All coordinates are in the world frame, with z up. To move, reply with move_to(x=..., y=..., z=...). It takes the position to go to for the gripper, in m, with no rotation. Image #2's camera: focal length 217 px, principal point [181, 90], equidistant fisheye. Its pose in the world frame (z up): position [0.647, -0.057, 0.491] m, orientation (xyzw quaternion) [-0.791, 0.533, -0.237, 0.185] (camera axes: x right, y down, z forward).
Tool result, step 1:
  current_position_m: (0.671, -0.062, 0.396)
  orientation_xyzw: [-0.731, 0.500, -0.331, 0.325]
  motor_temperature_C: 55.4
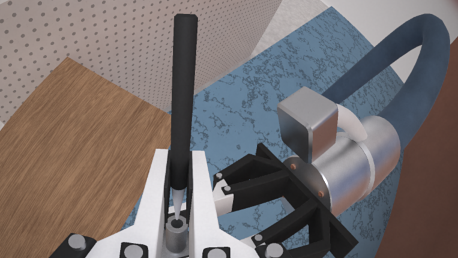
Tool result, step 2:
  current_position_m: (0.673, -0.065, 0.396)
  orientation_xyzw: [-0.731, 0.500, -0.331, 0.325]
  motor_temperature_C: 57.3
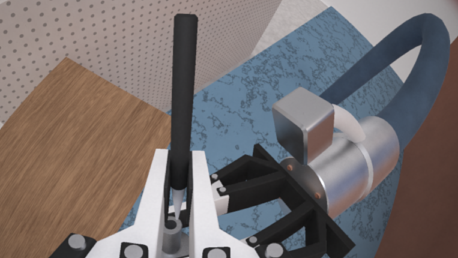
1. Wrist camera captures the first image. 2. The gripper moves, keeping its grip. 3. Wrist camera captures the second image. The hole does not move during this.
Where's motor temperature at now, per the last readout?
57.3 C
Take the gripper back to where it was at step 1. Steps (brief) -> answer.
Now at (0.673, -0.065, 0.396)
Move by (-0.002, 0.003, 0.000)
x: 0.673 - 0.002 = 0.671
y: -0.065 + 0.003 = -0.062
z: 0.396 + 0.000 = 0.396
So: move_to(x=0.671, y=-0.062, z=0.396)
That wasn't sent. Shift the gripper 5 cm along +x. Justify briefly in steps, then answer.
Now at (0.673, -0.065, 0.396)
Move by (0.050, 0.000, 0.000)
x: 0.673 + 0.050 = 0.723
y: -0.065 + 0.000 = -0.065
z: 0.396 + 0.000 = 0.396
So: move_to(x=0.723, y=-0.065, z=0.396)
